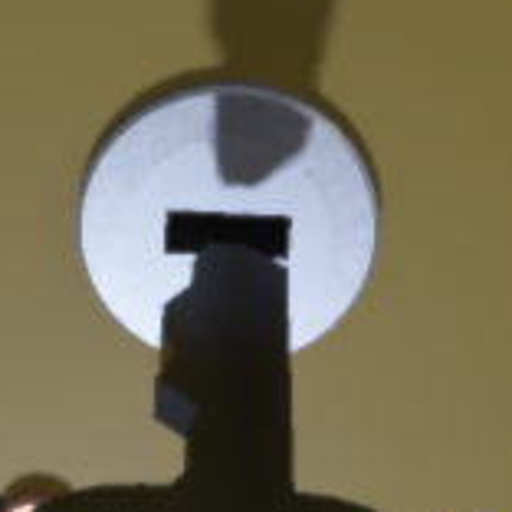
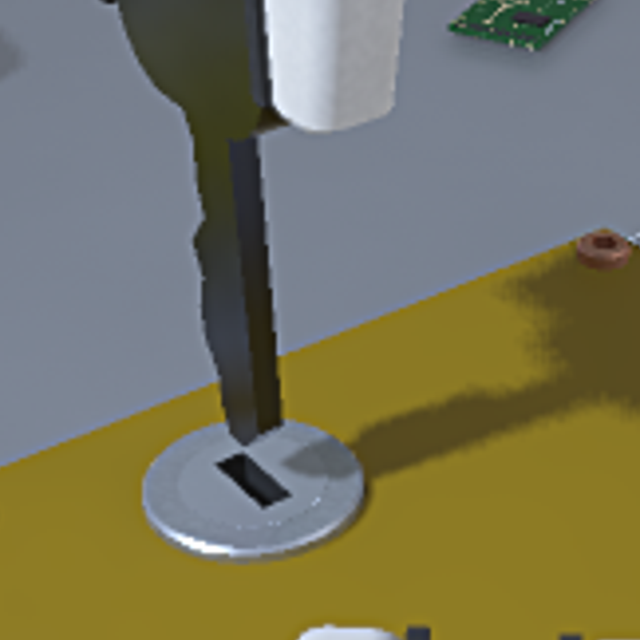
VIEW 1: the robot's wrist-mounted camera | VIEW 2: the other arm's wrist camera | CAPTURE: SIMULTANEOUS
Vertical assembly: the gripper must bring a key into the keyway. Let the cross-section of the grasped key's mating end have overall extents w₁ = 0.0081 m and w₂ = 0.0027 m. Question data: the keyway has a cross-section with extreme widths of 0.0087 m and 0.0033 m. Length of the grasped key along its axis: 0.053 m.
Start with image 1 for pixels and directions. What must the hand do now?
It's lined up and straight, so guide it straight in.
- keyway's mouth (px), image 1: (227, 234)
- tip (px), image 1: (225, 262)
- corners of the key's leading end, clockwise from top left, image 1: (208, 243), (245, 245), (242, 282), (206, 280)
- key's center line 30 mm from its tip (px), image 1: (218, 502)
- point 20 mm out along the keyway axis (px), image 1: (223, 373)
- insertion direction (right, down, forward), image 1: [0.02, -0.54, 0.84]
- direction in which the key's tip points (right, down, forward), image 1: [0.02, -0.54, 0.84]
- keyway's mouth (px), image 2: (253, 479)
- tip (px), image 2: (249, 436)
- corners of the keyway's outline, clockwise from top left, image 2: (214, 464), (243, 451), (293, 495), (263, 509)
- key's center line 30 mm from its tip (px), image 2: (216, 127)
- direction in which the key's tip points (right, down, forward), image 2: [-0.02, 0.72, 0.69]
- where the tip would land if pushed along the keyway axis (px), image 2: (254, 478)
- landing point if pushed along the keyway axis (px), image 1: (226, 231)
